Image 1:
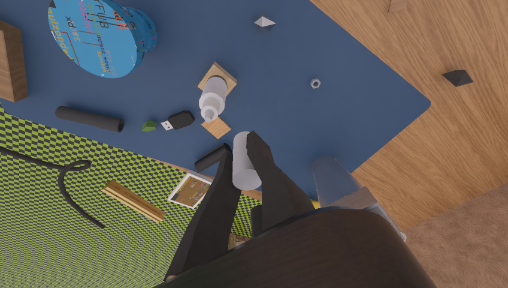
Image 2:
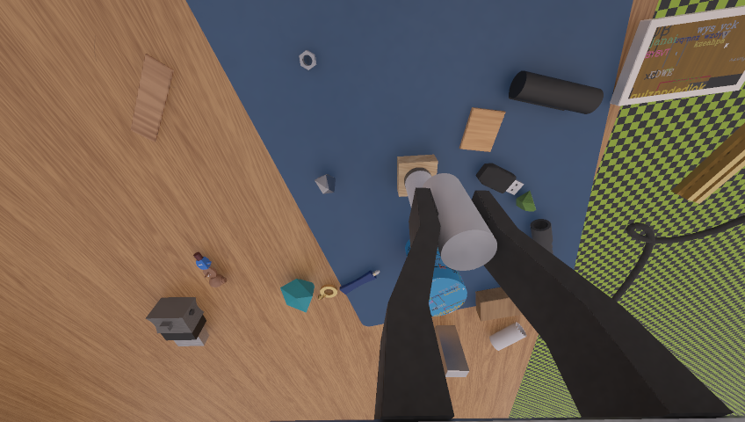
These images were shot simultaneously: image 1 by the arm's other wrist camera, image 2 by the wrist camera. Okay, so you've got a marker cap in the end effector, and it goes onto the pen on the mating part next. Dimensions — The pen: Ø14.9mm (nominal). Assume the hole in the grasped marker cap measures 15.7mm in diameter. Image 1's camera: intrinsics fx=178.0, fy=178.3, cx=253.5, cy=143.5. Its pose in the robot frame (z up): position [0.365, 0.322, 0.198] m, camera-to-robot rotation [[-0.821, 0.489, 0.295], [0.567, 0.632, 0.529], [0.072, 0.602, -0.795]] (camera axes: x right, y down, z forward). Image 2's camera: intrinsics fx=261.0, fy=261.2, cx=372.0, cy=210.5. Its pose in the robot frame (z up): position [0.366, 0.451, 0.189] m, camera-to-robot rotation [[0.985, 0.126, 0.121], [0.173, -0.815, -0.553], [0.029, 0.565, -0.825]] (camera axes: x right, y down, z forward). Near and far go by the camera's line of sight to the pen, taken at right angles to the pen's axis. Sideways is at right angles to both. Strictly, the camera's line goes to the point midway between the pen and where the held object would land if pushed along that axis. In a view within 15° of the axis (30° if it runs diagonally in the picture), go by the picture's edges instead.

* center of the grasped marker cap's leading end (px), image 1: (245, 141)
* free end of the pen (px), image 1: (207, 119)
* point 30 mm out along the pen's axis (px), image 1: (201, 144)
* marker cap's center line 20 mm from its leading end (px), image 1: (246, 157)
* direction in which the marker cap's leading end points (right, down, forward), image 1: [-0.08, -0.59, 0.80]
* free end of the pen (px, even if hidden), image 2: (440, 242)
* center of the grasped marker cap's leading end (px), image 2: (440, 191)
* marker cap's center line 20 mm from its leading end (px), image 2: (451, 214)
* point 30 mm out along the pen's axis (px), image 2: (456, 284)
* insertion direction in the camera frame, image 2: [-0.03, -0.57, 0.82]
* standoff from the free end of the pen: 1 mm
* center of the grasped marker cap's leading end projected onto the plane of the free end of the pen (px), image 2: (440, 190)
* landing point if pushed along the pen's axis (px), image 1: (245, 140)
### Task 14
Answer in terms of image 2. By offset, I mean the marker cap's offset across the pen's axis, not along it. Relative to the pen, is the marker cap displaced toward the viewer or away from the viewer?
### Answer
Toward the viewer
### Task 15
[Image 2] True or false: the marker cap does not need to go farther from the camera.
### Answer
False
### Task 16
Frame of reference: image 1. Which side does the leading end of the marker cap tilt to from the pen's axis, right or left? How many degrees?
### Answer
0 degrees
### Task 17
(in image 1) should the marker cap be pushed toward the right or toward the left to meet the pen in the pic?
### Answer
toward the left
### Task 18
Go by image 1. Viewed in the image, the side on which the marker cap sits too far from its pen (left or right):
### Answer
Right
